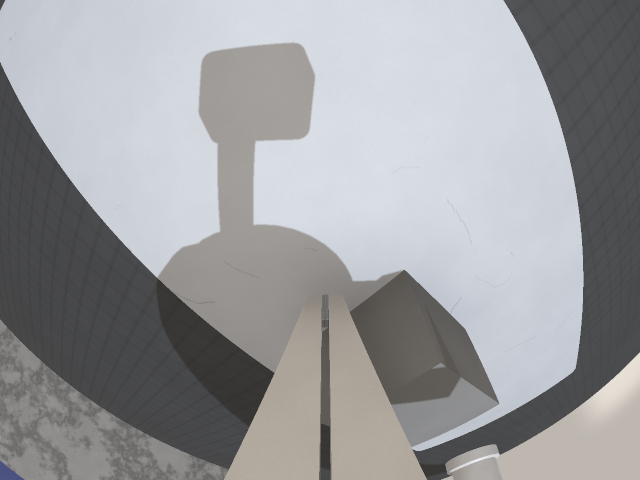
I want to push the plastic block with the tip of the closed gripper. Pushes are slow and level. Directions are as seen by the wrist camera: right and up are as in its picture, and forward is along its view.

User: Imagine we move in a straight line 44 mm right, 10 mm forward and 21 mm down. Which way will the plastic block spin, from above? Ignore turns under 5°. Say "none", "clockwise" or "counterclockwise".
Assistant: clockwise
